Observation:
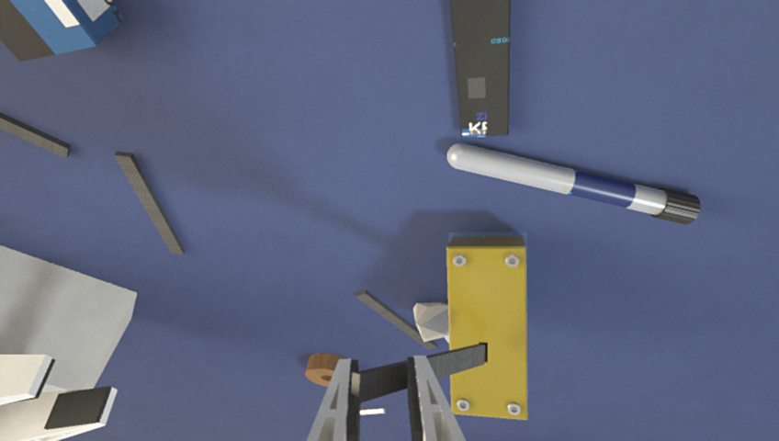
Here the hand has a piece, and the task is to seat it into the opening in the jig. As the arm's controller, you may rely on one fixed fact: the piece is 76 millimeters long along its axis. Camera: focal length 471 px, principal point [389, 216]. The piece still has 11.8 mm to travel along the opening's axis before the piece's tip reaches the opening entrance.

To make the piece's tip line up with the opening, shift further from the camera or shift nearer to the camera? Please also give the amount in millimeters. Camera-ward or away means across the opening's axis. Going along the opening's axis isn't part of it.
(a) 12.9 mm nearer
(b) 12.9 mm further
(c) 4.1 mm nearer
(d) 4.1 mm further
d
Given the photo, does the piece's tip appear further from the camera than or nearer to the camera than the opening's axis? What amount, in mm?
Nearer, 4.1 mm
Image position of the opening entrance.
[483, 352]
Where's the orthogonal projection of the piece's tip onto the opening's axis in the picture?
[482, 363]
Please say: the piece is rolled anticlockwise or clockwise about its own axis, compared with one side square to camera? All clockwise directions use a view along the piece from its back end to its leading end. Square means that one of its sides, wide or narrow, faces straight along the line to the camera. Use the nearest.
Clockwise
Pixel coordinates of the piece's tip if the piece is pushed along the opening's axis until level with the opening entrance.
[482, 342]
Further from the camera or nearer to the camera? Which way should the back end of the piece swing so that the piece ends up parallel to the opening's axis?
Further
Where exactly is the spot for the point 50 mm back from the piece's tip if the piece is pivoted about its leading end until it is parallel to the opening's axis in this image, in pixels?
[475, 421]
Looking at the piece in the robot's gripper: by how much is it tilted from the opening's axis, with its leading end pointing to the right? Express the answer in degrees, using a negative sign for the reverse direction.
25
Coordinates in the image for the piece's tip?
[481, 354]
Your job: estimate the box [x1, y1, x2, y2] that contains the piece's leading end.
[478, 343, 485, 364]
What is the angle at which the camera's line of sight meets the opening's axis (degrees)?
23°
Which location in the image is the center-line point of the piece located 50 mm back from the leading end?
[409, 373]
